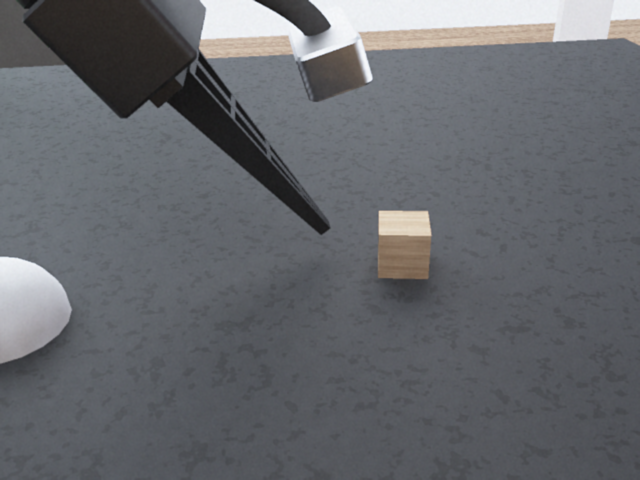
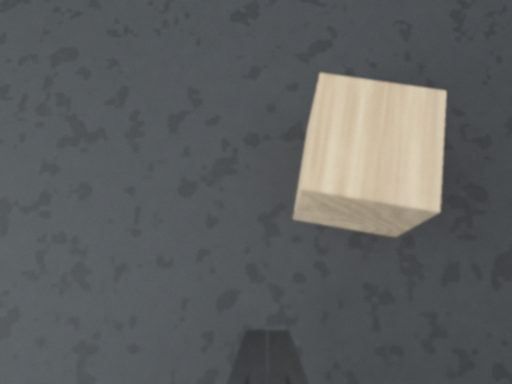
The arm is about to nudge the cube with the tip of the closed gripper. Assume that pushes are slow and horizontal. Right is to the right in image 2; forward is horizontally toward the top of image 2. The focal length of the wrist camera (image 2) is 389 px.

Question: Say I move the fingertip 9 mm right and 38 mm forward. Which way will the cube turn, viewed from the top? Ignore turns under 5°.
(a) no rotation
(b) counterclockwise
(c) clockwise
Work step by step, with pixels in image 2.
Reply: The push goes from (267, 343) to (302, 173).
In image 2, it goes mostly up.
The center of mass is at (361, 162).
The push's line passes left of the center of mass.
Pushing up, left of the center of mass, turns it clockwise.
Answer: c

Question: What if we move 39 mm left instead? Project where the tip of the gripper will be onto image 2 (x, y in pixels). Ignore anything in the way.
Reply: (86, 343)
